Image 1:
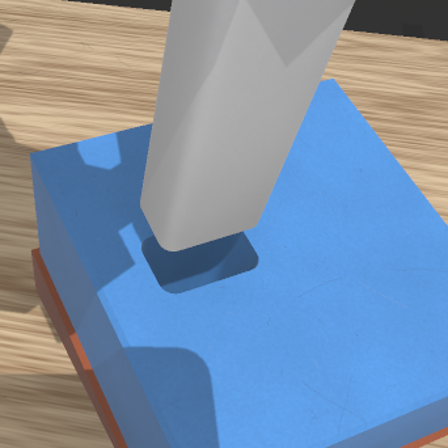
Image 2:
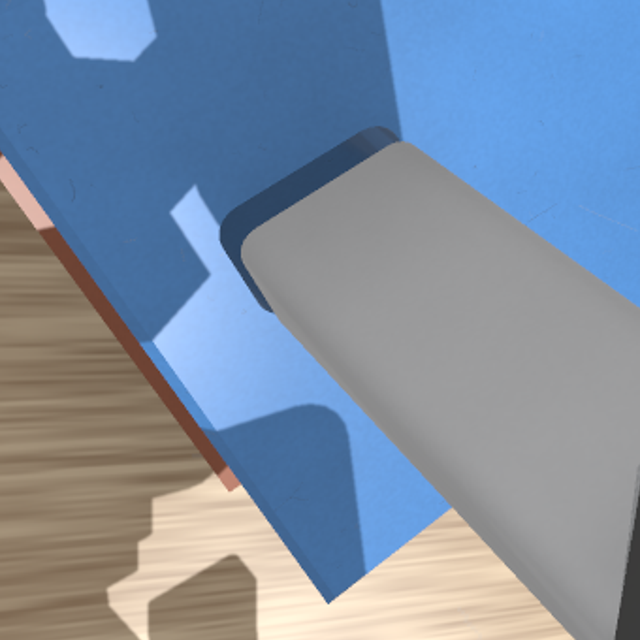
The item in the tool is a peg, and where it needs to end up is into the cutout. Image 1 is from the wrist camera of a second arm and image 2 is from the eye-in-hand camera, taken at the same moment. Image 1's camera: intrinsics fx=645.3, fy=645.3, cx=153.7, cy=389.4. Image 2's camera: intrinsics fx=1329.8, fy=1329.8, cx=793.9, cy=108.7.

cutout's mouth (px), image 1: (200, 253)
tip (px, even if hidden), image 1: (199, 214)
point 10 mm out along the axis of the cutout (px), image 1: (207, 223)
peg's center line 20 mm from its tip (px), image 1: (219, 146)
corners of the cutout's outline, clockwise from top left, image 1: (136, 240), (231, 212), (264, 265), (166, 297)
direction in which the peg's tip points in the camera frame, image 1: [-0.12, 0.38, 0.92]
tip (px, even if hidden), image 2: (346, 231)
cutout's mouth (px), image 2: (329, 219)
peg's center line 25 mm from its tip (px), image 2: (447, 320)
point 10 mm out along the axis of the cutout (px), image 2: (361, 246)
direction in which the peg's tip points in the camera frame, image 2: [-0.66, -0.31, 0.69]
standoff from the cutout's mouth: 10 mm
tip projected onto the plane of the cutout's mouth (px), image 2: (314, 204)
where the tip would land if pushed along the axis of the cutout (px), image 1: (192, 244)
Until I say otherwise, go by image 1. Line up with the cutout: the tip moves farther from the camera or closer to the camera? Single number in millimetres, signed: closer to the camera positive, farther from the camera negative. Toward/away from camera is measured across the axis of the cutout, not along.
2
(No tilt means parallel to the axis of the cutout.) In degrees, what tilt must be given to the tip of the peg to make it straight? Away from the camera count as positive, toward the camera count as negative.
-3°
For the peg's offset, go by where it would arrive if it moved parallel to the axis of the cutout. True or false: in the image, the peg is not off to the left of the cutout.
False
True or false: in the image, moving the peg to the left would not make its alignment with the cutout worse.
False
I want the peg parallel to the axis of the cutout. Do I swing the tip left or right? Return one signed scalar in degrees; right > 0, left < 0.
2
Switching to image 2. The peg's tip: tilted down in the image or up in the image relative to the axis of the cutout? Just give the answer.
up
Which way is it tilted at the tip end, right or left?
left
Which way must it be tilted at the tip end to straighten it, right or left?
right
